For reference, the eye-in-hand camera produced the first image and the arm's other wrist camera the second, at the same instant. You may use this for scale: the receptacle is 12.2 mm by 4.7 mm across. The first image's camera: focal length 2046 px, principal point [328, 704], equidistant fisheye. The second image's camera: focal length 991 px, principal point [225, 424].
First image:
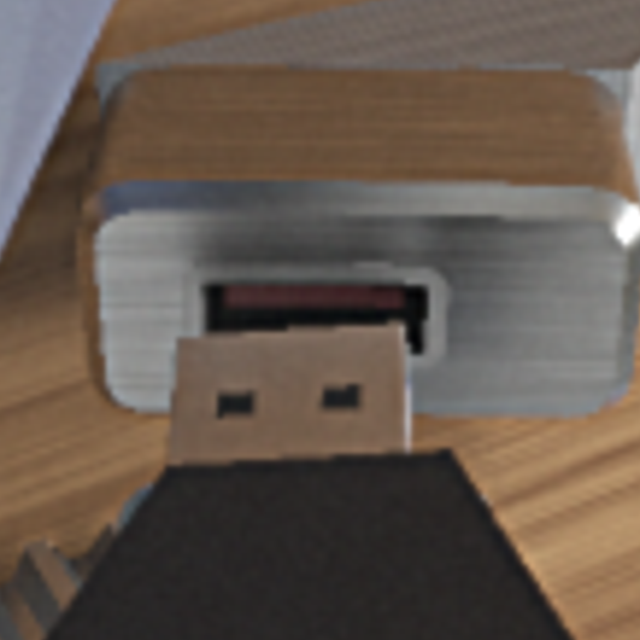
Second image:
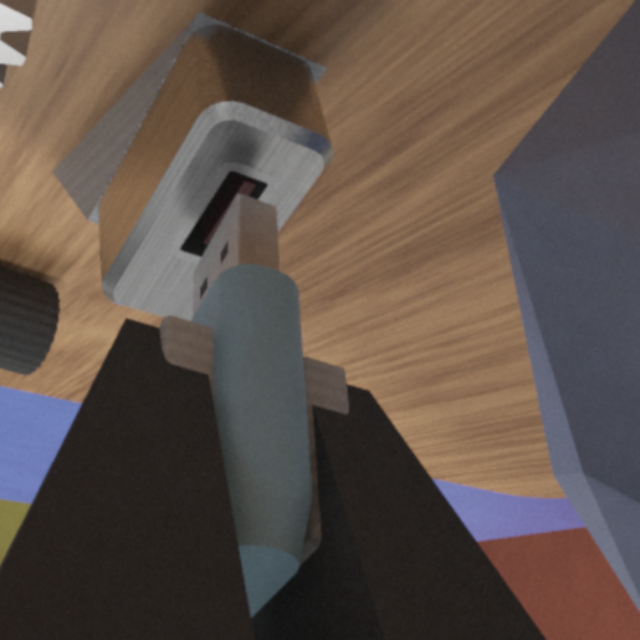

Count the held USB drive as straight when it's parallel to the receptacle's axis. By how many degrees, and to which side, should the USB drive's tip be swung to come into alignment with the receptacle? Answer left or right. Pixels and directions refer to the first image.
2 degrees, right
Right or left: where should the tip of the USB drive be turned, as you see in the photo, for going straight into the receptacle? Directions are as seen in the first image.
right
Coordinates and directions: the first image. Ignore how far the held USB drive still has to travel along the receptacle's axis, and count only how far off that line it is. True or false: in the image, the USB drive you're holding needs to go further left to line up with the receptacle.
False
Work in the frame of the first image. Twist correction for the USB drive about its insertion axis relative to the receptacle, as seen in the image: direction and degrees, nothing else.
clockwise 4°
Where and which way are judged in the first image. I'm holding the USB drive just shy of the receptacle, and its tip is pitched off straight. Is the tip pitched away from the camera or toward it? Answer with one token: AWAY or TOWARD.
TOWARD
